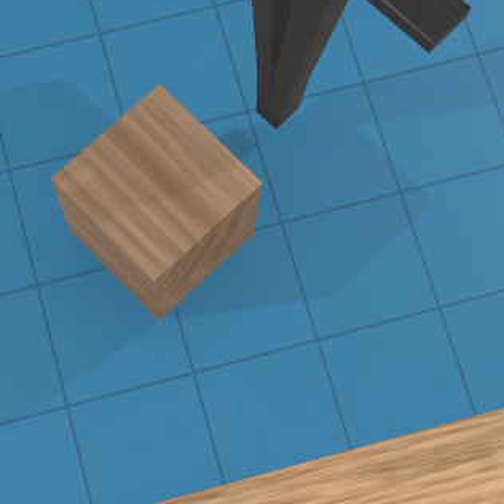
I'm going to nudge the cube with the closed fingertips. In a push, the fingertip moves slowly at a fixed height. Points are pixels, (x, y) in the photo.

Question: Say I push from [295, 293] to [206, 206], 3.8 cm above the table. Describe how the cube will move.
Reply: It slides, and turns counterclockwise by about 10° (seen from above).
